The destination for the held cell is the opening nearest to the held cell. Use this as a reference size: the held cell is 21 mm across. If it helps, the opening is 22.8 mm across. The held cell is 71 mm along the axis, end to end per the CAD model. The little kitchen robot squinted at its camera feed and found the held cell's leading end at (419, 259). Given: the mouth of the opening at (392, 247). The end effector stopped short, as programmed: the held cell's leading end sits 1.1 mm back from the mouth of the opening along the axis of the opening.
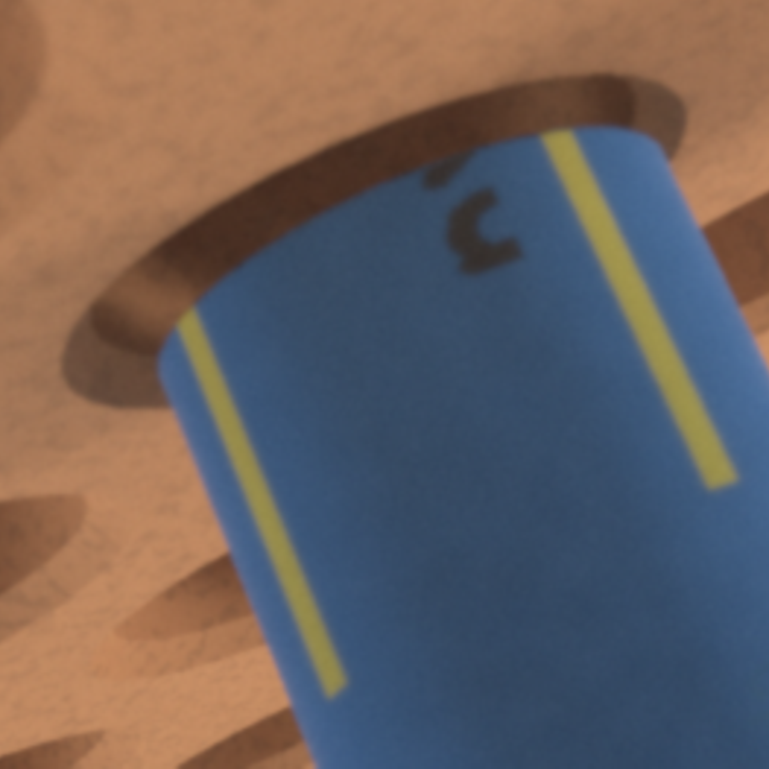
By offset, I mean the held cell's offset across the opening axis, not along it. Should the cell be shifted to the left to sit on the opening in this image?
Yes
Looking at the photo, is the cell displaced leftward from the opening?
No
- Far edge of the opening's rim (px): (427, 323)
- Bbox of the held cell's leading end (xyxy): [157, 119, 659, 391]
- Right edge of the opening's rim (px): (652, 131)
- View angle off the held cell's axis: 71.4 degrees
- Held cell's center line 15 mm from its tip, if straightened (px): (571, 599)
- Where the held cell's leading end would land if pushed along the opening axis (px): (408, 235)
